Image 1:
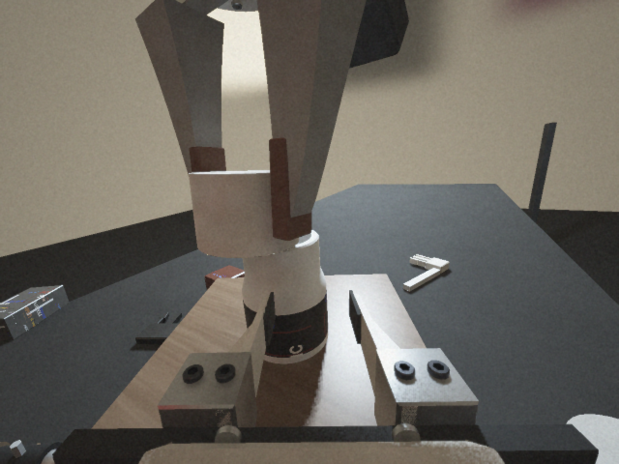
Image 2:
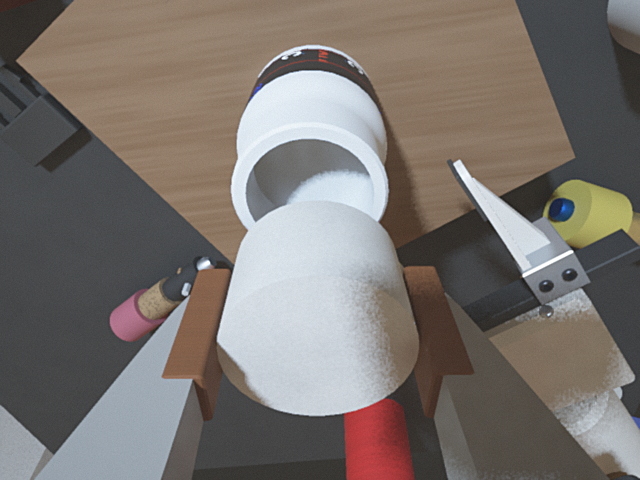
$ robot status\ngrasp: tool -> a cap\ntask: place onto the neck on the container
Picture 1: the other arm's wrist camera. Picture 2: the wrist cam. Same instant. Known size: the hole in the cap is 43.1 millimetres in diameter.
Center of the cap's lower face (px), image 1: (250, 241)
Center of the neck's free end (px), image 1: (279, 236)
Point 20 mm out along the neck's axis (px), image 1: (276, 200)
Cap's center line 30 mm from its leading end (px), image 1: (245, 175)
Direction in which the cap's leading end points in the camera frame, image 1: [0.01, 0.97, 0.25]
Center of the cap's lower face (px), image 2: (317, 269)
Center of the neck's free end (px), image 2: (309, 198)
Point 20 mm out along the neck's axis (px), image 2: (307, 244)
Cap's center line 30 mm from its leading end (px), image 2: (318, 349)
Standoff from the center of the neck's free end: 4.5 mm
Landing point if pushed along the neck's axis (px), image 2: (317, 259)
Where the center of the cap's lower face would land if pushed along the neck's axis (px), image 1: (251, 249)

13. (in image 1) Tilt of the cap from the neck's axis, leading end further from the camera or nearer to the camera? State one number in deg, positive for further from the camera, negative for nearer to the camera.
-1

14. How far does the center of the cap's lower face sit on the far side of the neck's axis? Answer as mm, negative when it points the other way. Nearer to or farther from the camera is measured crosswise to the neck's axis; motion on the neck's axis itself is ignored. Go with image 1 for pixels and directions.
-15.5

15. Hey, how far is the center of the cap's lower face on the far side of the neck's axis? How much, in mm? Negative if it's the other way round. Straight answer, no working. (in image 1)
-15.5

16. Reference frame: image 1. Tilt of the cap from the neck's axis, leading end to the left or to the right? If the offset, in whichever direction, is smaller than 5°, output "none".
none
